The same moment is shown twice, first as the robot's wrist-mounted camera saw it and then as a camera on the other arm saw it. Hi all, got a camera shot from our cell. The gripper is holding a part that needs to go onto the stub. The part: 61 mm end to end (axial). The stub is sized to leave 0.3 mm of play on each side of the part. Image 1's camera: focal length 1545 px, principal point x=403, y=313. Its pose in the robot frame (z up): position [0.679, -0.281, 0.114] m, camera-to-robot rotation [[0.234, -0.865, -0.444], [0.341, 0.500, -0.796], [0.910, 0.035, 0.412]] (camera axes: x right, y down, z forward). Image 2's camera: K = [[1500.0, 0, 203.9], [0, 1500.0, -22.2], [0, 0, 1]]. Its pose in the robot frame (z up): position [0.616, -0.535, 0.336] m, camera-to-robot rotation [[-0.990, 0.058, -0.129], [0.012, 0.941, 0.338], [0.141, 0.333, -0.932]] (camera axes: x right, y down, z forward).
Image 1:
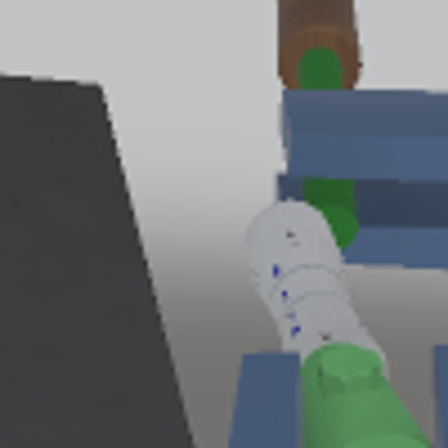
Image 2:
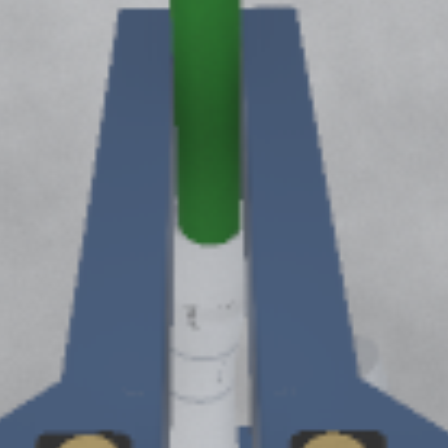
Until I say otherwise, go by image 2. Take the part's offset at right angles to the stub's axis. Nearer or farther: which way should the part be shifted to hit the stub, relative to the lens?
Nearer
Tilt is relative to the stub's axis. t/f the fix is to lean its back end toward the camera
false
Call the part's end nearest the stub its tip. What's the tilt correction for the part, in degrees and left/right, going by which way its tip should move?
4° left
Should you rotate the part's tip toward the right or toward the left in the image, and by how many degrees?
Toward the left, 4°
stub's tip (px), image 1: x=331, y=228
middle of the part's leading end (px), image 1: x=287, y=239
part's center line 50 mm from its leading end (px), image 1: x=358, y=438
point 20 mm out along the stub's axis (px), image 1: x=336, y=304
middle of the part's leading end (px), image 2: x=209, y=210
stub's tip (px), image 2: x=210, y=222
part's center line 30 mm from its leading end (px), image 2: x=195, y=404
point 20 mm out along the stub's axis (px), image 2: x=212, y=343
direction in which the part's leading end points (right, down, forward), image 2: [0.05, -0.88, -0.47]
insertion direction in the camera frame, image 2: [-0.02, -0.81, -0.58]
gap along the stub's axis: 4.0 mm
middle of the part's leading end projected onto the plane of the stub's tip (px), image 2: x=208, y=185
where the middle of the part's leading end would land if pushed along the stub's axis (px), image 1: x=287, y=225
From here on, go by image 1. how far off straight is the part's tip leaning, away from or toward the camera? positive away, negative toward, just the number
+3°
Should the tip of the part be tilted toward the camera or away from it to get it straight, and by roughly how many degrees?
Toward the camera, 3°
